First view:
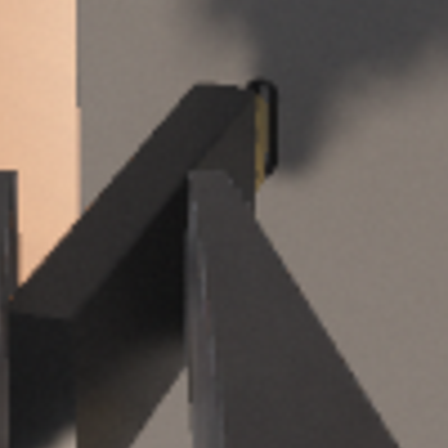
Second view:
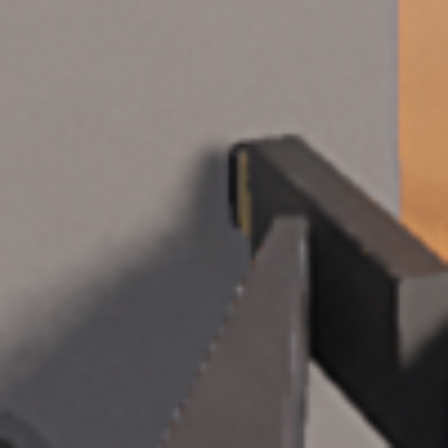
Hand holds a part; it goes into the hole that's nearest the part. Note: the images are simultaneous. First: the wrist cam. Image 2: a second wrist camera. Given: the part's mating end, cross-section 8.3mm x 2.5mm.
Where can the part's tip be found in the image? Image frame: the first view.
[251, 140]
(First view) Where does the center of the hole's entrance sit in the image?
[261, 128]
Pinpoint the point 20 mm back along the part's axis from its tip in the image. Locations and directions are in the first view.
[173, 243]
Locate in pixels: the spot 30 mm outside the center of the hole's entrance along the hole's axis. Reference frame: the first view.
[142, 286]
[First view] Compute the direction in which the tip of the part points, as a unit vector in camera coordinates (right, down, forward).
[0.33, -0.42, 0.84]
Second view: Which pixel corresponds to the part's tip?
[251, 193]
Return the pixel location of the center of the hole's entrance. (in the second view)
[243, 185]
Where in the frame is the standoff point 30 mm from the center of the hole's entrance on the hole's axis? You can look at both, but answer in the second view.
[345, 286]
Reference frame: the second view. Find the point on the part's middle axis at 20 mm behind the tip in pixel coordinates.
[318, 258]
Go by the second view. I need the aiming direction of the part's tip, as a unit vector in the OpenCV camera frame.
[-0.33, -0.33, 0.88]
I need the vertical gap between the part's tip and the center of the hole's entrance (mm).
3
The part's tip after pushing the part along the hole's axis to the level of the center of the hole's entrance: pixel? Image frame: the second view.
[244, 185]
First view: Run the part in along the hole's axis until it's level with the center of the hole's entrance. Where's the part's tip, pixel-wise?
[260, 128]
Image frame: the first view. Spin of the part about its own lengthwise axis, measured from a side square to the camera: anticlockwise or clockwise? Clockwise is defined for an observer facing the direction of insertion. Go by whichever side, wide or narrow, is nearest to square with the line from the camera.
anticlockwise
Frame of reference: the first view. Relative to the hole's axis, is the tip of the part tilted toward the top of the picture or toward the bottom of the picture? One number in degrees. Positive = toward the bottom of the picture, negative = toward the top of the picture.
0
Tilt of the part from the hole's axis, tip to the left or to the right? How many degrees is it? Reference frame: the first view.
0°
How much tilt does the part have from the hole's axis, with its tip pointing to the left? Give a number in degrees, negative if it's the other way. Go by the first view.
0
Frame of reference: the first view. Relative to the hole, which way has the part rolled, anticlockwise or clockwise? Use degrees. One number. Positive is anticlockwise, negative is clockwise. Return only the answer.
0
